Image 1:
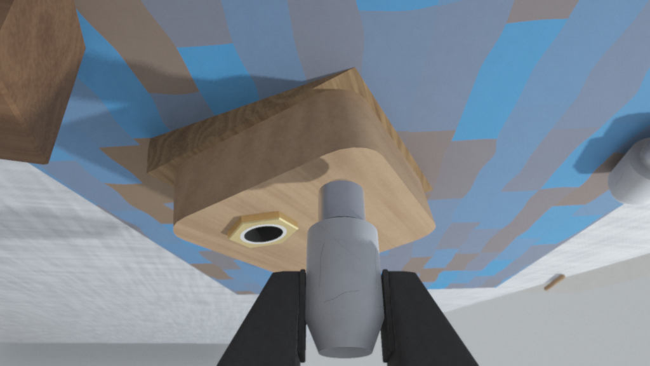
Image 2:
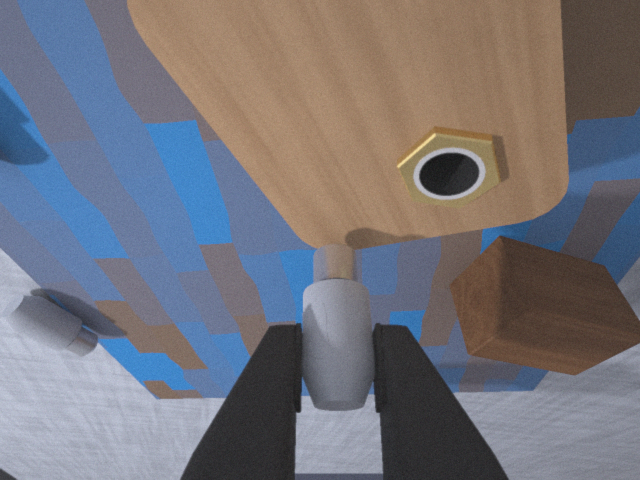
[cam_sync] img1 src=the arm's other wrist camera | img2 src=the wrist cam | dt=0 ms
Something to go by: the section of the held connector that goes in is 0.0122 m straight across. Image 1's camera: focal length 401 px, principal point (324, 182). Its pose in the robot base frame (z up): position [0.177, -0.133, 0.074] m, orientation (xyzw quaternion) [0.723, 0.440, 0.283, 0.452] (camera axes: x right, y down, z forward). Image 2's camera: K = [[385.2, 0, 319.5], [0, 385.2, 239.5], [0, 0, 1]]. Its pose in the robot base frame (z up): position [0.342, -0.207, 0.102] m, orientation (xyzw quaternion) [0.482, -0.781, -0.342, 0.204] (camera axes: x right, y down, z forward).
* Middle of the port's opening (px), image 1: (263, 234)
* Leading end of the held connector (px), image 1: (340, 187)
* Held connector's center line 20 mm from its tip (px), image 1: (342, 256)
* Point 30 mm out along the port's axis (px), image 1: (273, 327)
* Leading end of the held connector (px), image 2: (335, 250)
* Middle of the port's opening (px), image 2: (448, 175)
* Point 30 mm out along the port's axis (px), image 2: (453, 288)
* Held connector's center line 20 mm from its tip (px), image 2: (336, 315)
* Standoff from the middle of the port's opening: 3.4 mm
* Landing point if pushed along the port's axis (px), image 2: (336, 241)
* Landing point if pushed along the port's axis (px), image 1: (338, 177)
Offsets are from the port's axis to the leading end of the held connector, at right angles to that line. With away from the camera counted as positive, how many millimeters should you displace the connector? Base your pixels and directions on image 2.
-27.9 mm
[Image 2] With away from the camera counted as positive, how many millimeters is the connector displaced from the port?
27.9 mm
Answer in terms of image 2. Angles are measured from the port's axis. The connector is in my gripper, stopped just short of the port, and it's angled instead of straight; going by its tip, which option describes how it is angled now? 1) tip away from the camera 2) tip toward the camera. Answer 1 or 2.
2
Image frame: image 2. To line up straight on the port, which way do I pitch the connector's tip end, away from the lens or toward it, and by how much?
Away from the lens, 5°
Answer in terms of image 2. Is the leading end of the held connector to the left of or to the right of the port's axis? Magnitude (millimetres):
26.3 mm left
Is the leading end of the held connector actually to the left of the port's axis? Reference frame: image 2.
Yes
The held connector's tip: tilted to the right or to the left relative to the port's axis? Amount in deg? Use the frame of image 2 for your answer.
10° left
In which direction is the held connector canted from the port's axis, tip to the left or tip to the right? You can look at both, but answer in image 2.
Left
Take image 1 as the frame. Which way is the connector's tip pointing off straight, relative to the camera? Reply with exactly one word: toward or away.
away
